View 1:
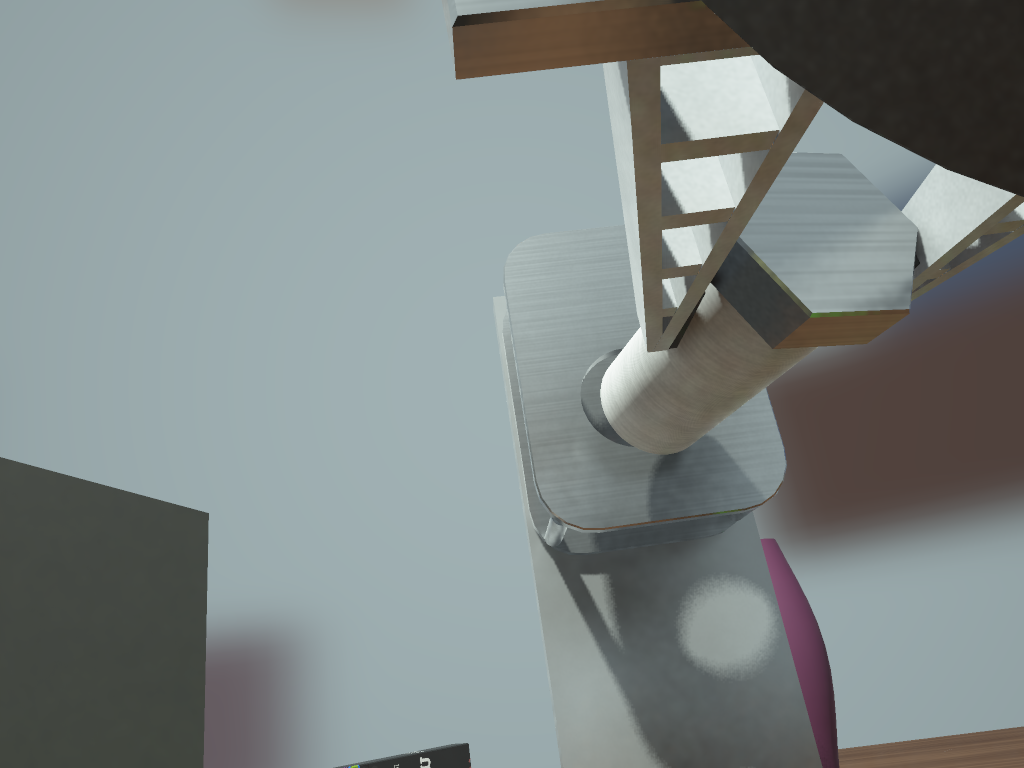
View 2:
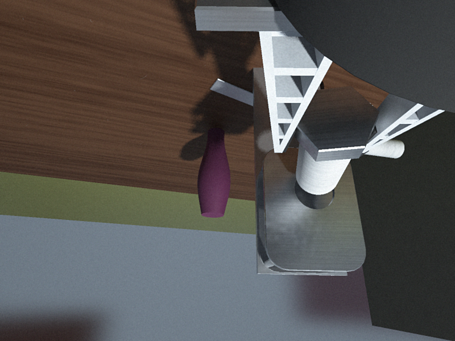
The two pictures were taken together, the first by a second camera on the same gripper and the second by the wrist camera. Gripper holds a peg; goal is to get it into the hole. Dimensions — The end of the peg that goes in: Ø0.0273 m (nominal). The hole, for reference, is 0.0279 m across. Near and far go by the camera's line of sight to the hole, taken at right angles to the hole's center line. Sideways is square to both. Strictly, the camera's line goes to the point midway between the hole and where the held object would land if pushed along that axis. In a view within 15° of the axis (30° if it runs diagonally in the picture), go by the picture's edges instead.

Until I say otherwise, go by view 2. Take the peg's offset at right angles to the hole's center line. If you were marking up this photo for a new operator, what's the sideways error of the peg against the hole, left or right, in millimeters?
Left, 1.4 mm

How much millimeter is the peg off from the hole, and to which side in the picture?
1.4 mm to the left

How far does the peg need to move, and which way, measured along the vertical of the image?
6.4 mm toward the bottom

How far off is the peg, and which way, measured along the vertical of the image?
6.4 mm toward the top

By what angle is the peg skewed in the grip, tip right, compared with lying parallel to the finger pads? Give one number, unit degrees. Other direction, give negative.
12

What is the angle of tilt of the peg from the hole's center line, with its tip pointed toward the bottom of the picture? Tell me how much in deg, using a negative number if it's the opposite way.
0

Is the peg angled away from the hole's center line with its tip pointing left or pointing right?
Right

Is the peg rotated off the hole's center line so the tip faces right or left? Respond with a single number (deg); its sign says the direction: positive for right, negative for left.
12
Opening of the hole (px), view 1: (633, 396)
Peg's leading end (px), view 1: (653, 401)
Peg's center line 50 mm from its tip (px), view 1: (763, 292)
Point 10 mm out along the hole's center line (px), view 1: (640, 381)
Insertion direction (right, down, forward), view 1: [-0.02, 0.39, 0.92]
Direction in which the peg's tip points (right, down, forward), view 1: [-0.22, 0.42, 0.88]
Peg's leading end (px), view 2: (316, 175)
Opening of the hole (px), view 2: (314, 189)
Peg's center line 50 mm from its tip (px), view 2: (328, 138)
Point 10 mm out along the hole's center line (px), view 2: (319, 185)
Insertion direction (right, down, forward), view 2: [-0.02, 0.39, 0.92]
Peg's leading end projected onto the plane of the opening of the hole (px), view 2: (311, 181)
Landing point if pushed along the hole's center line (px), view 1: (644, 418)
